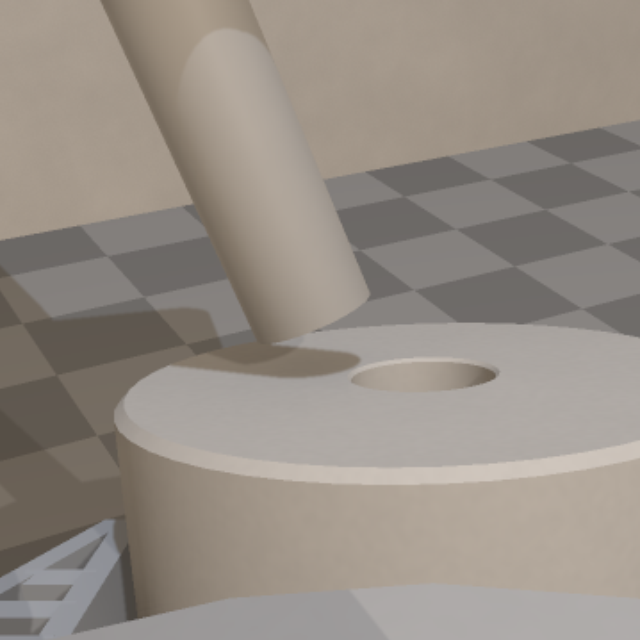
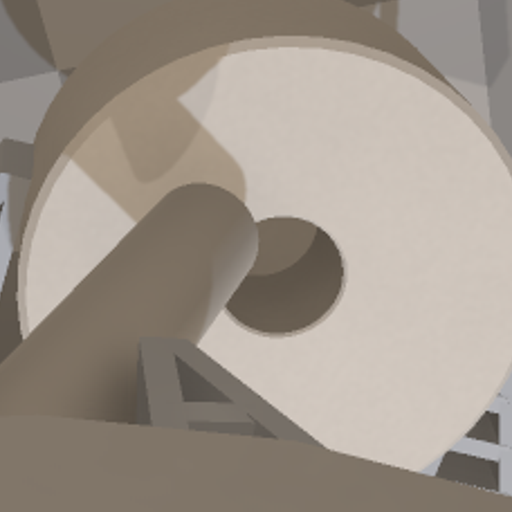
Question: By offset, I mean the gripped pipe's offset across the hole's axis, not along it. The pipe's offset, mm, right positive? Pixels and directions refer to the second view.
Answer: -5.1 mm

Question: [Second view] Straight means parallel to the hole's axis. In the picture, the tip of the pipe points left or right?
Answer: right

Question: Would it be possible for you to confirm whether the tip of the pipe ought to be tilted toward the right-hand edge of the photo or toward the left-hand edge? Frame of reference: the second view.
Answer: It ought to be tilted toward the left-hand edge.

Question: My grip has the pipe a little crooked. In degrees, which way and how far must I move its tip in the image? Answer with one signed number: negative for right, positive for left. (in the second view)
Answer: 19°

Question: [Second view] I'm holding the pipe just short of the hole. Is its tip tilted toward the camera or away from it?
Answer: Away from the camera.

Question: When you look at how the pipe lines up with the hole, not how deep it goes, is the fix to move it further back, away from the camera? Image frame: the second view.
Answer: Yes
